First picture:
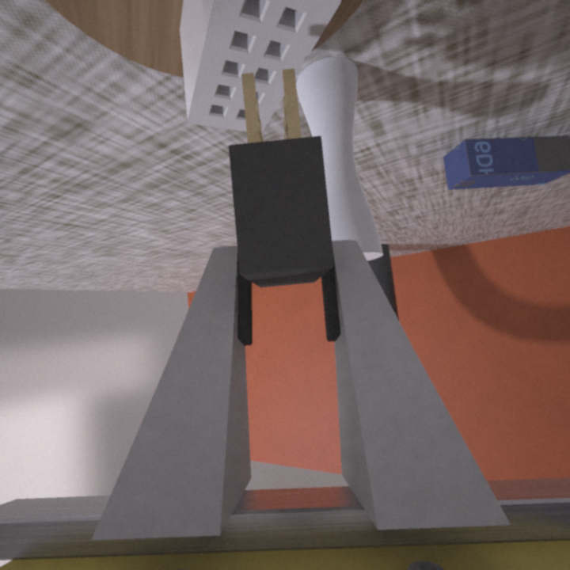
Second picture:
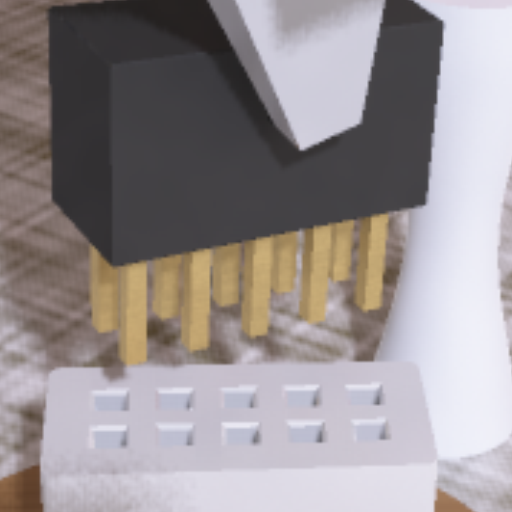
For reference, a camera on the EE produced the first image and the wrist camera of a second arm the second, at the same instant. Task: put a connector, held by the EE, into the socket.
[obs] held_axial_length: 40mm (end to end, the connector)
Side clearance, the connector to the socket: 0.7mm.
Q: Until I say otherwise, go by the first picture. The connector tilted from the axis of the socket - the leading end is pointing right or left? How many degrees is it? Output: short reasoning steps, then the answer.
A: Leading end at (272,121)
30 mm back along its center line: (283,240)
If it were straight, that would be at (285,239)
The difference has a component of 1.5 px left
At about 4.14 px/mm, that's 1.5 / 4.14 = 0.4 mm
Its back end leans asin(0.4 / 30) = 1° that way, so its leading end points right
So: 1° right

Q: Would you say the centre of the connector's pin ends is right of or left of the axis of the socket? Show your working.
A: Leading end at (272,121), socket at (248,73)
Gap along the axis ≈ 11.5 mm
Pushed straight in, it lands at (267,77)
Its miss has a component of 18.0 px right
Scale that way ≈ 4.04 px/mm
Offset = 18.0 / 4.04 = 4.5 mm
So: Right

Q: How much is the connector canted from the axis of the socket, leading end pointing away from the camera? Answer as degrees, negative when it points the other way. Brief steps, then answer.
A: Leading end at (272,121)
30 mm back along its center line: (283,240)
If it were straight, that would be at (285,239)
The difference has a component of 0.9 px away from the camera
At about 0.96 px/mm, that's 0.9 / 0.96 = 0.9 mm
Its back end leans asin(0.9 / 30) = 2° that way, so its leading end points towards the camera
So: -2

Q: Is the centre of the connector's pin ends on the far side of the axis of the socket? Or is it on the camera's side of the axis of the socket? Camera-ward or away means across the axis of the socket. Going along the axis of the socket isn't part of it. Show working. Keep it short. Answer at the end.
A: The first picture: leading end at (272,121), socket at (248,73)
The second picture: leading end at (239,315), socket at (240,414)
Let g be the gap along the axis, d the offset away from the first picture's camera, and s the offset to the right in the first picture
s ≈ 4.5 mm
In the first picture it looks 10.2 mm out along the axis: 0.78 g + 0.62 d - 0.02 s = 10.2
In the second picture it looks -0.1 mm across the axis (right is positive): 0.9 d - 0.44 s = -0.1
Solving: g = 11.5 mm, d = 2.1 mm
So: Far side

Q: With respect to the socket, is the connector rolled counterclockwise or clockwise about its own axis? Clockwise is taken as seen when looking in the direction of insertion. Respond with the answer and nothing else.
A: Counterclockwise
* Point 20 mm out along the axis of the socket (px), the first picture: (257,151)
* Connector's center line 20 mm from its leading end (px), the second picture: (245,170)
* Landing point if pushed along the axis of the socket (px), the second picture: (239,393)

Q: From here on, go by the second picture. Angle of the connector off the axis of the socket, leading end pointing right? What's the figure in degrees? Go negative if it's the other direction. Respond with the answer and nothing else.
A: -2
